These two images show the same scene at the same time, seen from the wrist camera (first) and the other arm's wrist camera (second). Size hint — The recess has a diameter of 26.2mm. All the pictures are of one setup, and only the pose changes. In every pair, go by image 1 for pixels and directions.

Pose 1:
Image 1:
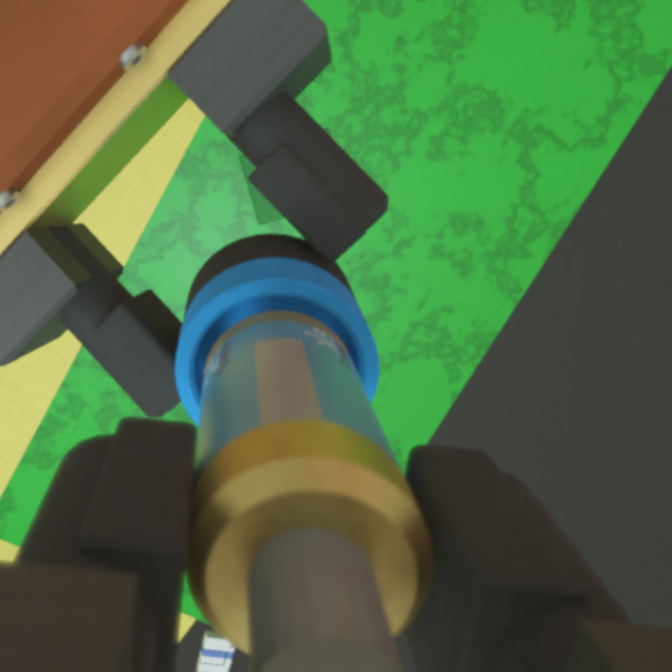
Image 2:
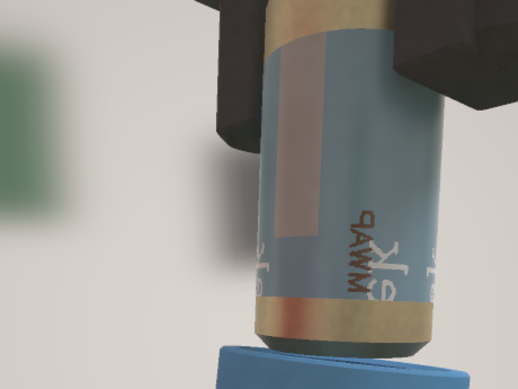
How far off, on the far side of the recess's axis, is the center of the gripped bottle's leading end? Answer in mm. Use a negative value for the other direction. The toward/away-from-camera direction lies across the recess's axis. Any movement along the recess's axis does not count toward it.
0
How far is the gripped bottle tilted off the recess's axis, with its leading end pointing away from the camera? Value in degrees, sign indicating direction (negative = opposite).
+5
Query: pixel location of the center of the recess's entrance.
(276, 374)
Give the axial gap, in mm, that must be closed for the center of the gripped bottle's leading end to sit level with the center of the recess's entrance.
1 mm

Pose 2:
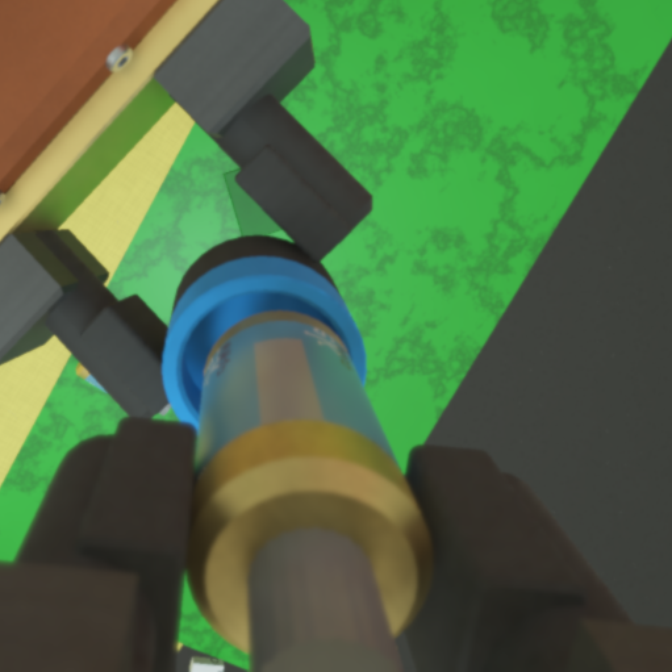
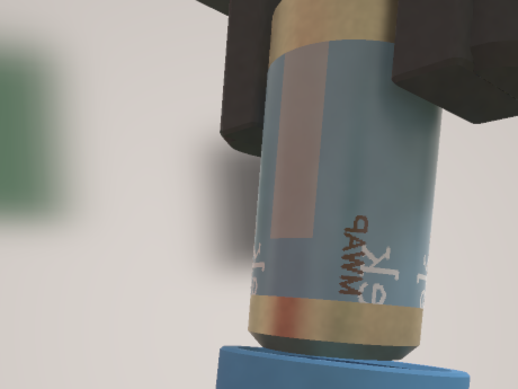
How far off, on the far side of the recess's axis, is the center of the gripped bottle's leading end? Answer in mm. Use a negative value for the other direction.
+1
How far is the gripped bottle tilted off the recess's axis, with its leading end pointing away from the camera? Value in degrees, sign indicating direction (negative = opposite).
+3
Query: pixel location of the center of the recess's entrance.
(264, 372)
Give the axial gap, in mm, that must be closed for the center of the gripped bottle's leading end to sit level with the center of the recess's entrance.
1 mm

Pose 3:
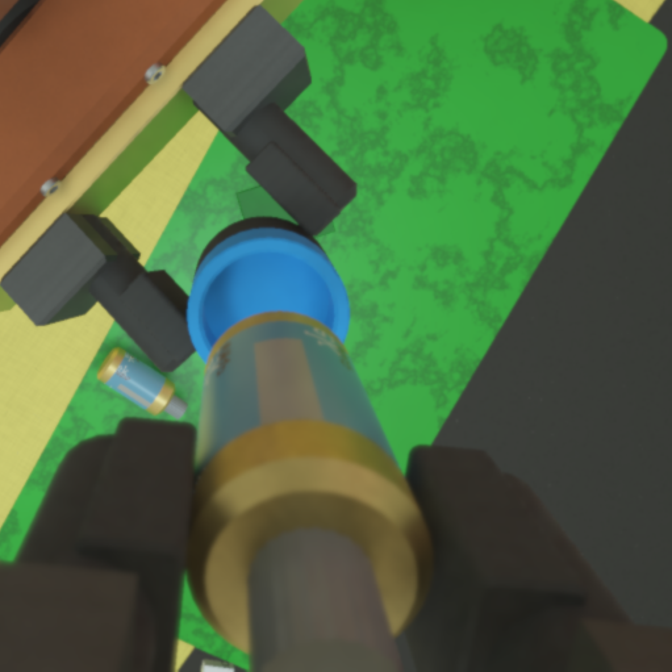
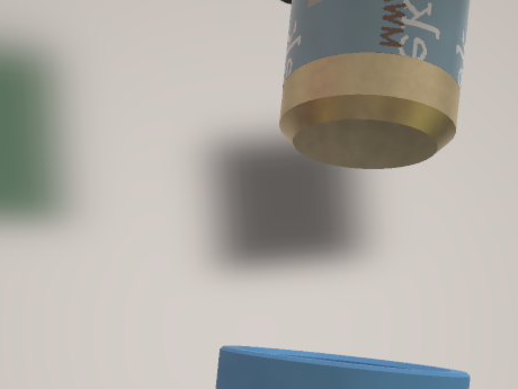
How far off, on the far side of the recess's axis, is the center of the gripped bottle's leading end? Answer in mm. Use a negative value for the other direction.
0
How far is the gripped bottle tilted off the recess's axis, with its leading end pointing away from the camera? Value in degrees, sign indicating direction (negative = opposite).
0
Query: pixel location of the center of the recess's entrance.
(268, 317)
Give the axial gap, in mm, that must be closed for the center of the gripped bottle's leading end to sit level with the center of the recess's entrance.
28 mm

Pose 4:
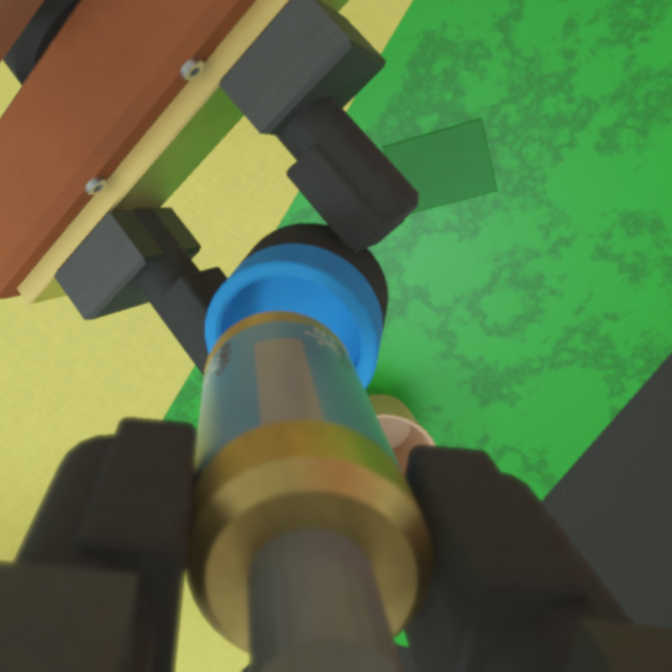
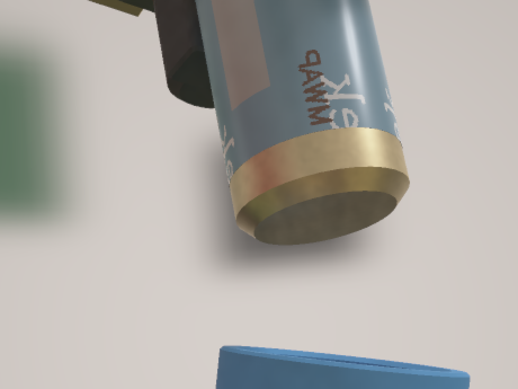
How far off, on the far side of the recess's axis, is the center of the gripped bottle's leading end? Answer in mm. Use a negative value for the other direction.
-4
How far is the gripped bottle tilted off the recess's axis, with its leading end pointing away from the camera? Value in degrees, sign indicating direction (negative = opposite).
+12
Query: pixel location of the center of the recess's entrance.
(287, 344)
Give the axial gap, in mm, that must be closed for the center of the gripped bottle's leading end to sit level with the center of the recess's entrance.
18 mm

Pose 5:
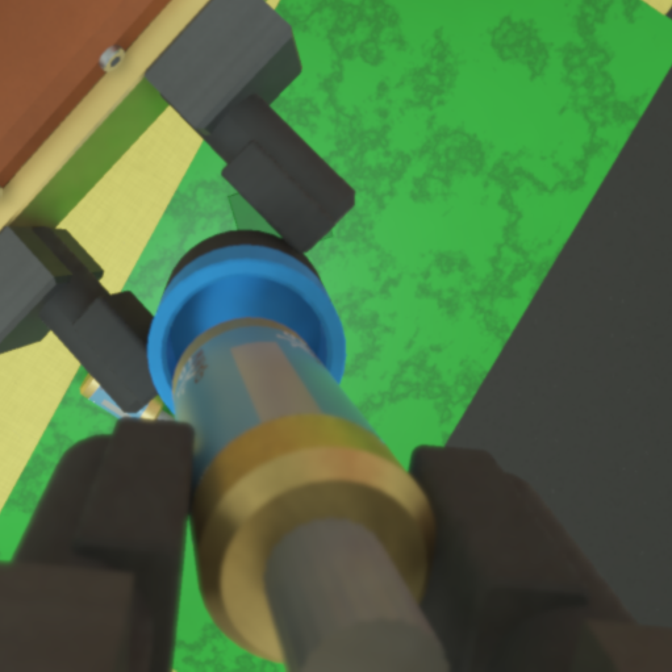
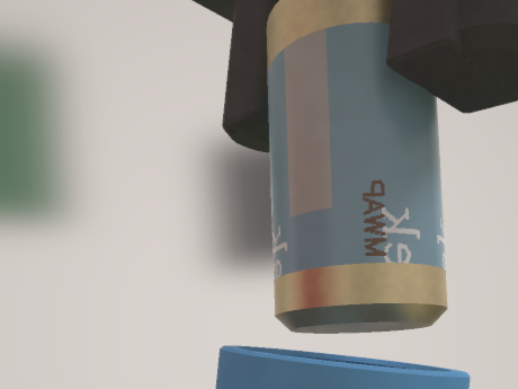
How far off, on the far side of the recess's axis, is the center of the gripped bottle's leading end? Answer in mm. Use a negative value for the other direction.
+3
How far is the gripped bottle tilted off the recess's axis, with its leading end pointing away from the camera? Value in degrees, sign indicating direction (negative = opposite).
+2
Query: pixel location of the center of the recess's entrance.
(246, 355)
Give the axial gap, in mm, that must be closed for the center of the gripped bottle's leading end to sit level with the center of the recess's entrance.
4 mm
